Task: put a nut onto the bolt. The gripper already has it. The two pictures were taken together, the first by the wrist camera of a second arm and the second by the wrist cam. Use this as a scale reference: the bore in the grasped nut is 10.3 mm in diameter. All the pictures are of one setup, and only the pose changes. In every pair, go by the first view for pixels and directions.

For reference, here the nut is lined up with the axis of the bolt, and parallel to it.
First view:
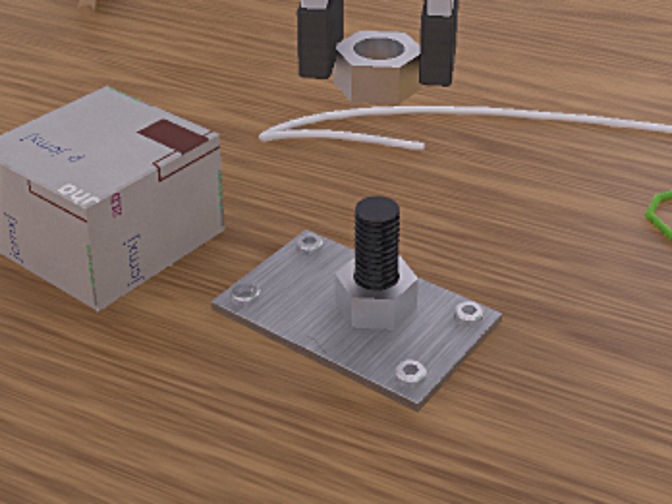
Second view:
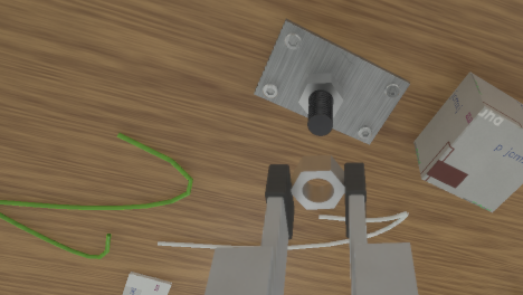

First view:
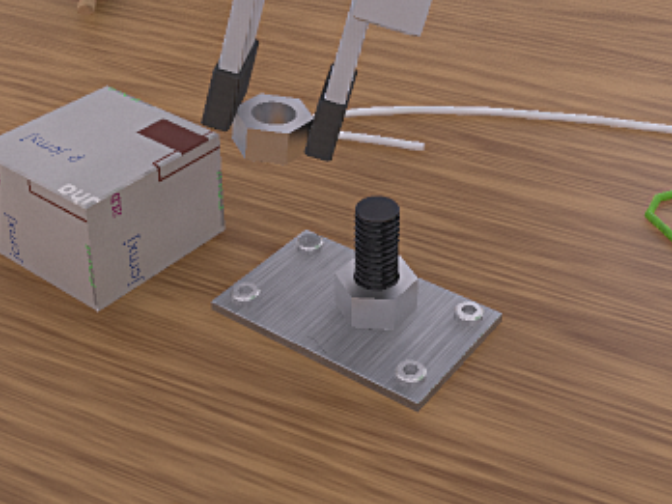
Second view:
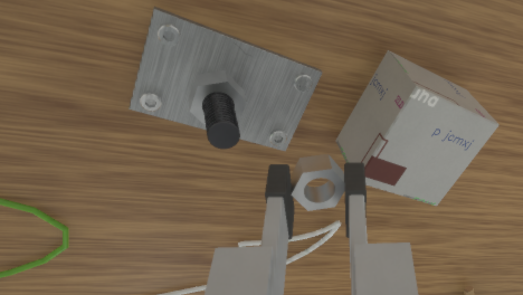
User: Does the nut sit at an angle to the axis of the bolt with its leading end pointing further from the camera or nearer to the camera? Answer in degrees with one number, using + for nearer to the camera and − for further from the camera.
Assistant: -1
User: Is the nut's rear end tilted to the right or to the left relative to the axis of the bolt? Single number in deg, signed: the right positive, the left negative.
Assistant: 5
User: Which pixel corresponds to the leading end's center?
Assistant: [271, 144]
